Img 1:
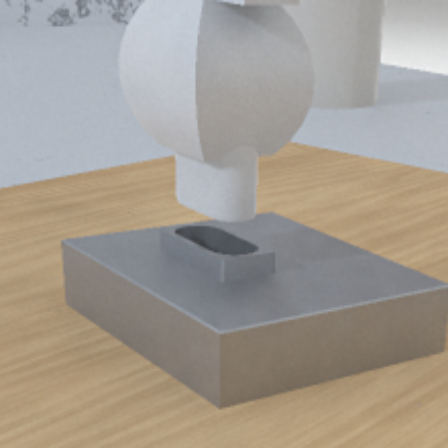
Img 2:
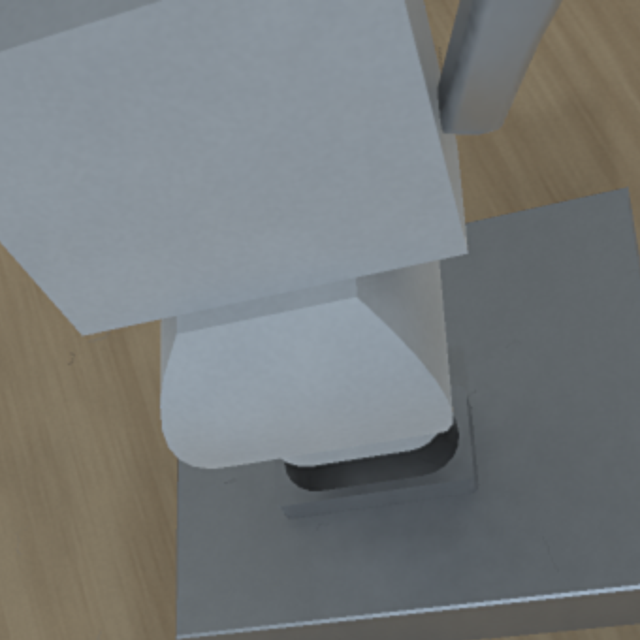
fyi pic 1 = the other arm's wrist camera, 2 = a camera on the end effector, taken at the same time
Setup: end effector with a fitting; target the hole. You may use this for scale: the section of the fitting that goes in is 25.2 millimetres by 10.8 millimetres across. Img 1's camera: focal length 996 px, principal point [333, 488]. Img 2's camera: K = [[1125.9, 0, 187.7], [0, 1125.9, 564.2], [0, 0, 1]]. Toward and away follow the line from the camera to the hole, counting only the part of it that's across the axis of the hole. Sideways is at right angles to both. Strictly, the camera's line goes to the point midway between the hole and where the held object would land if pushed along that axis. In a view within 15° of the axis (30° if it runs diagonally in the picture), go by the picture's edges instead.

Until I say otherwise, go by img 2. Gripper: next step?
It's lined up and straight, so push it straight in.
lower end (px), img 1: [215, 208]
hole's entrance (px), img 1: [216, 239]
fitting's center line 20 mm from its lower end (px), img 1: [215, 119]
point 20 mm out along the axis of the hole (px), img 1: [216, 153]
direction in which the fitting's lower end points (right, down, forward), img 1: [-0.06, 0.87, 0.49]
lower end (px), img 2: [357, 425]
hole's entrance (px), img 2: [369, 446]
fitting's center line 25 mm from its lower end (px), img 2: [311, 338]
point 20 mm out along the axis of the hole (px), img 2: [336, 383]
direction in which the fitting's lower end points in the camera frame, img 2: [0.36, 0.33, 0.87]
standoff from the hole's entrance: 7 mm
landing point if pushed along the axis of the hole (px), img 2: [369, 447]
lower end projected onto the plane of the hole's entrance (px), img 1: [215, 239]
